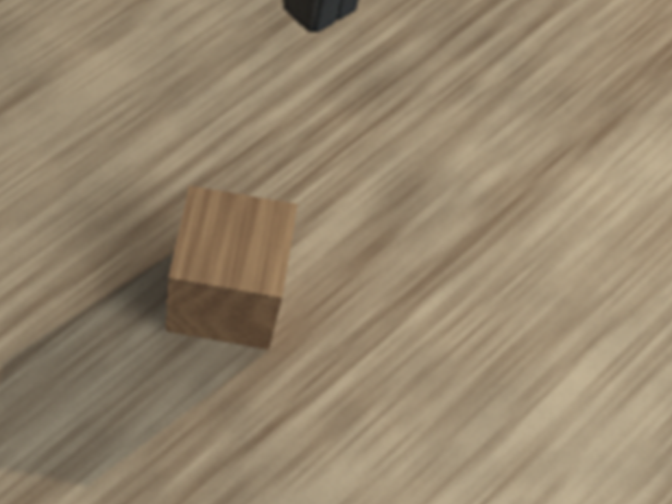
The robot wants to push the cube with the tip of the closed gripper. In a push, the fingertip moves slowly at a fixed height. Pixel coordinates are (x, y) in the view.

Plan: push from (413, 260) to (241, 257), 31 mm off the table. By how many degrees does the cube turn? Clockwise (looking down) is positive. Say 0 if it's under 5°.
0

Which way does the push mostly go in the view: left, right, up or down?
left
